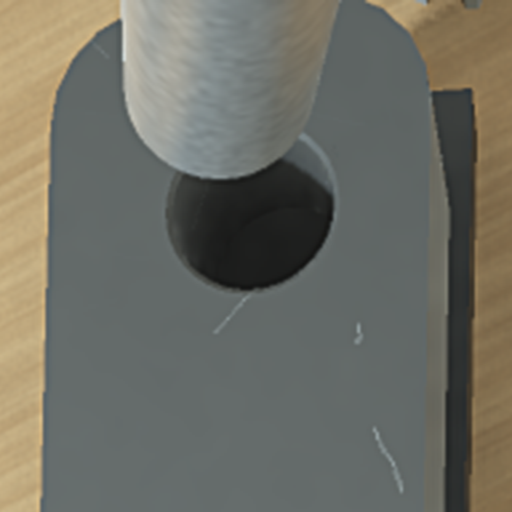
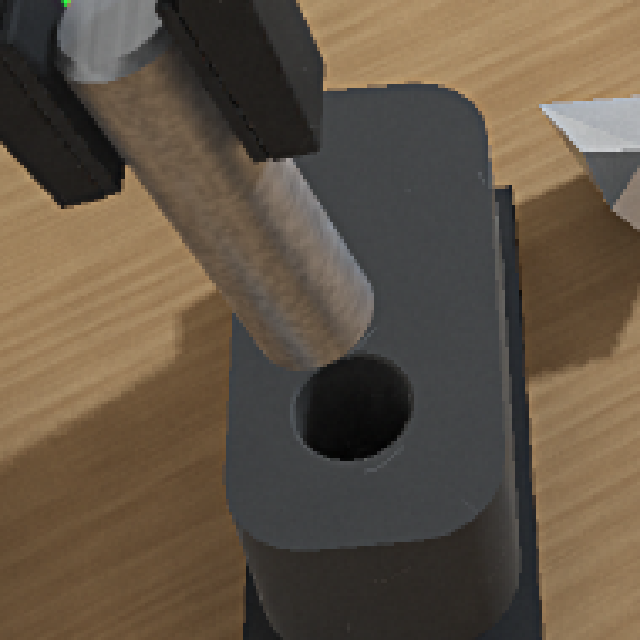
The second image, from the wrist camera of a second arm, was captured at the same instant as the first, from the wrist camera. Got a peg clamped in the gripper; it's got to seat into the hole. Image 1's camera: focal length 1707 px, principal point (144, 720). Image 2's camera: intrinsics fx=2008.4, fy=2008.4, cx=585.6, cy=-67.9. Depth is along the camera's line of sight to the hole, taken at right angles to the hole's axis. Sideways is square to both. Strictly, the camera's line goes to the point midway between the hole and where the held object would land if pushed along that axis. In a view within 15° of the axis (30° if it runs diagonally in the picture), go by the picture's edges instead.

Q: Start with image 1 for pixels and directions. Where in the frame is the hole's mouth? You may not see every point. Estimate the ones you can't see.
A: (251, 207)
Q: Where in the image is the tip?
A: (218, 90)
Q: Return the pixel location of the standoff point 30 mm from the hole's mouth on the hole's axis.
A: (188, 83)
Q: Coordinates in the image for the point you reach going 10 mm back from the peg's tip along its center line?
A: (224, 40)
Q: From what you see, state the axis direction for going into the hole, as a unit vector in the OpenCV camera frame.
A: [0.23, 0.04, 0.97]
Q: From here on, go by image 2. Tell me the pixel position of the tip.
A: (319, 321)
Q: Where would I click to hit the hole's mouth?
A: (352, 406)
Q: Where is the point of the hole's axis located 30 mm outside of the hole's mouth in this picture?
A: (322, 281)
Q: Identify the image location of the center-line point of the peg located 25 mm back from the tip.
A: (244, 209)
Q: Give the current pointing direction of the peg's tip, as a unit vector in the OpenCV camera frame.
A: [0.27, 0.67, 0.70]
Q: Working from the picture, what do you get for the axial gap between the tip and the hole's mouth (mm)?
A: 23.8
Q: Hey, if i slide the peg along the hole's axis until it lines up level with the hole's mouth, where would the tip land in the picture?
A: (343, 418)
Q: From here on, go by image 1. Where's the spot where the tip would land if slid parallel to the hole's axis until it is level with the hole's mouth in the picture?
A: (264, 187)
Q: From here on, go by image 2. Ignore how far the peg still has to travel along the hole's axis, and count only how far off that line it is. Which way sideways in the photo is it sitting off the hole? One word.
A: left
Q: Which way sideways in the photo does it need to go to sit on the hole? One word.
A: right
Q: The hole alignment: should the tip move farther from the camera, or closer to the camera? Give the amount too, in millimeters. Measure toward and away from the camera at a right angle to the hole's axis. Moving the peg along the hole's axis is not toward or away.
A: 1.5 mm farther
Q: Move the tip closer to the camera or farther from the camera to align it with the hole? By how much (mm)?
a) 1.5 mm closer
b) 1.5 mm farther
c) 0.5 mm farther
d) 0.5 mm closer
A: b
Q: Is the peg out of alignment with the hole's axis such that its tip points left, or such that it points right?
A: Right
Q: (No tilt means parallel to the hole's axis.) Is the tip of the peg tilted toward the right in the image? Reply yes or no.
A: yes
